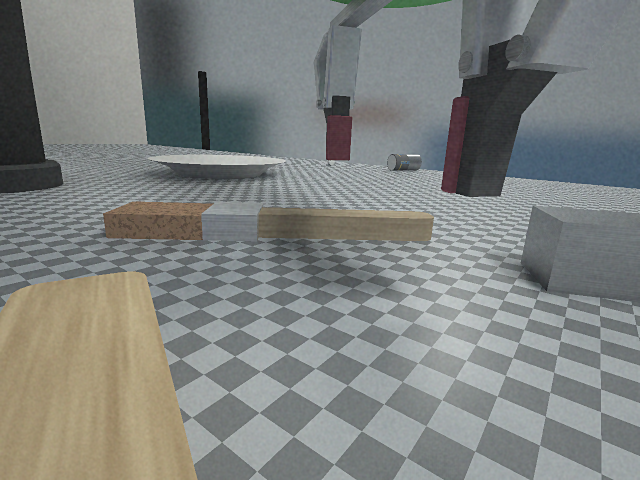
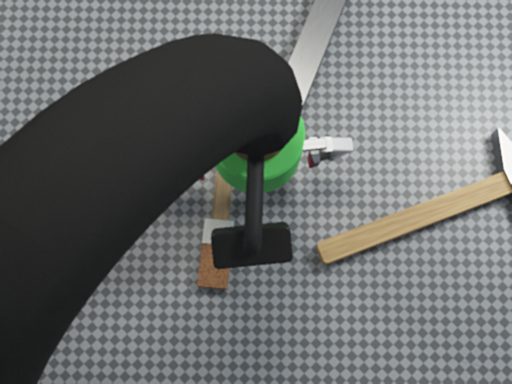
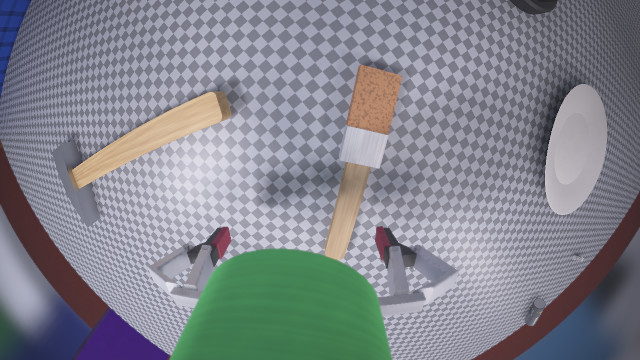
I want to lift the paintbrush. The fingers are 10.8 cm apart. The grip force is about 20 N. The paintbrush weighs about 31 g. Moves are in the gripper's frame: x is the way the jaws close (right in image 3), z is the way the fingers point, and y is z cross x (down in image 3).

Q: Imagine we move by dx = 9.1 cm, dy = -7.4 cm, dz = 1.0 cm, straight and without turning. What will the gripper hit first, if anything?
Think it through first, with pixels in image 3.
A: Path of the gripper's tip: (301, 235) to (429, 130)
Height above the table: 3.8 cm to 2.8 cm
Nothing is in the way.
Answer: Nothing
